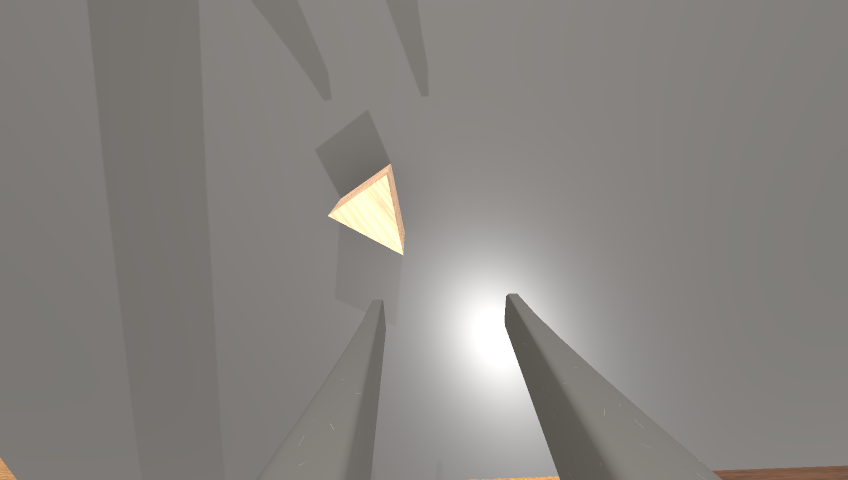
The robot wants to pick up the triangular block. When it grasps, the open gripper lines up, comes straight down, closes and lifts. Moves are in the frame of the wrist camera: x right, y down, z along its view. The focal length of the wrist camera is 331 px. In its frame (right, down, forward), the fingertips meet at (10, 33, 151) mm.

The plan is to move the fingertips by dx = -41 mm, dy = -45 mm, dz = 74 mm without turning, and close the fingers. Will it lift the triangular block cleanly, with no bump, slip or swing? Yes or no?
Yes

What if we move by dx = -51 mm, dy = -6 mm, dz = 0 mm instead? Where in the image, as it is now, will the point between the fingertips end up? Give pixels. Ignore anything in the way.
(334, 297)

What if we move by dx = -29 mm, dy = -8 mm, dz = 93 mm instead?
(397, 273)

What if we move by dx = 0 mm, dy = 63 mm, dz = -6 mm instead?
(445, 457)

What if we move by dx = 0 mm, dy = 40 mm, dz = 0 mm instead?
(445, 398)

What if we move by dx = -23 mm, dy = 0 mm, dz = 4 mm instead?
(396, 309)

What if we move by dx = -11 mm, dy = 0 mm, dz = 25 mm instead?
(421, 301)

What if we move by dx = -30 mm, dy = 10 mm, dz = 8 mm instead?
(381, 329)

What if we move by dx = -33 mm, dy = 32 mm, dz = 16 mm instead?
(377, 367)
